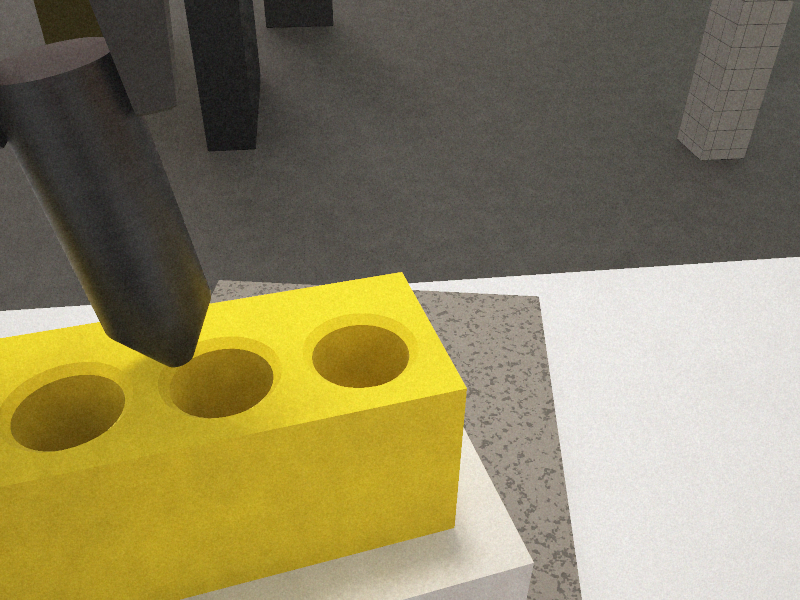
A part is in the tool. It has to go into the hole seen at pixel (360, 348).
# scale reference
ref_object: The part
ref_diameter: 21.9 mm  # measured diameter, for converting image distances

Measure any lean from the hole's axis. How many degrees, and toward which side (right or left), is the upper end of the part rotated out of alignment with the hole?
9° to the left
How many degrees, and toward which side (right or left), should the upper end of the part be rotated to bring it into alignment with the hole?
9° to the right
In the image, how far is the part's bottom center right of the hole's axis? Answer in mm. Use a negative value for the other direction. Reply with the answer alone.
-39.1
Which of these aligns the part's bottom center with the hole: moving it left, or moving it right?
right
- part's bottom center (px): (179, 357)
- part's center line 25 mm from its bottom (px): (136, 260)
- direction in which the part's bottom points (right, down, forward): [0.15, 0.80, 0.59]
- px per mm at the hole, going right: 4.4
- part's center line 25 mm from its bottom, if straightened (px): (157, 258)
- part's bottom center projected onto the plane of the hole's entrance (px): (182, 370)
